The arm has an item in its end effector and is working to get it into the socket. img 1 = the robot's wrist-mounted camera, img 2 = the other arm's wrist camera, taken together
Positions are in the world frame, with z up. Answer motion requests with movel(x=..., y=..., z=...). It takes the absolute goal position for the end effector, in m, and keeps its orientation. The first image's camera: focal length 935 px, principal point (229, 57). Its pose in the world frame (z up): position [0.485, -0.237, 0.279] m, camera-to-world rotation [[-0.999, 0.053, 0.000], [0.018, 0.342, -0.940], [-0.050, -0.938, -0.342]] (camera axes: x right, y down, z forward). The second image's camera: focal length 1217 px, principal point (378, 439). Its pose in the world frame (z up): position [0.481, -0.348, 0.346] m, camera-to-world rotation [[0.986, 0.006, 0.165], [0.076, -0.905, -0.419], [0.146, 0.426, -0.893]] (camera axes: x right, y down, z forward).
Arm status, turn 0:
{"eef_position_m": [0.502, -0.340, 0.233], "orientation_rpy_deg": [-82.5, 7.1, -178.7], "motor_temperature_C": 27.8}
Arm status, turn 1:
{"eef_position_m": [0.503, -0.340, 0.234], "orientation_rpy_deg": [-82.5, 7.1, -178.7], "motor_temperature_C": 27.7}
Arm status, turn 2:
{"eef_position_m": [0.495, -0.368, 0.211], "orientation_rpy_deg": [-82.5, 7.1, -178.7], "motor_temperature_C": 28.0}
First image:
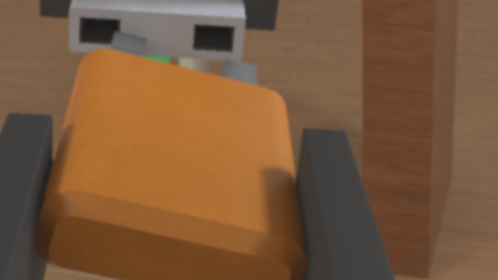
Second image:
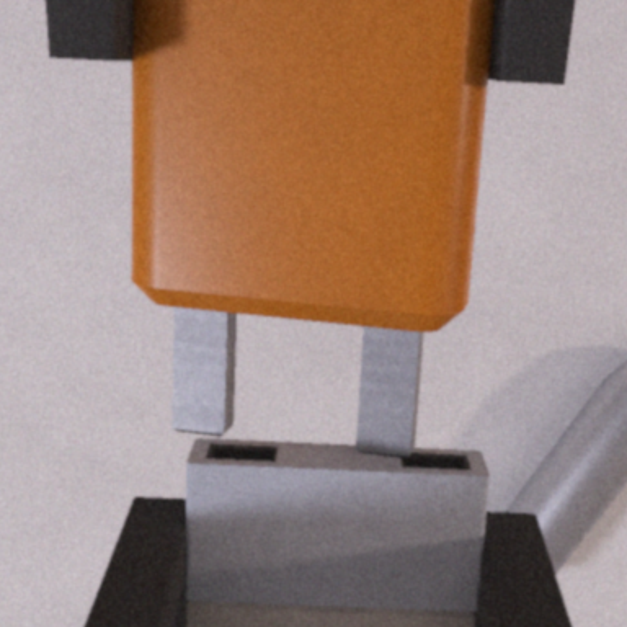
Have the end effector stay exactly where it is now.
movel(x=0.495, y=-0.368, z=0.211)
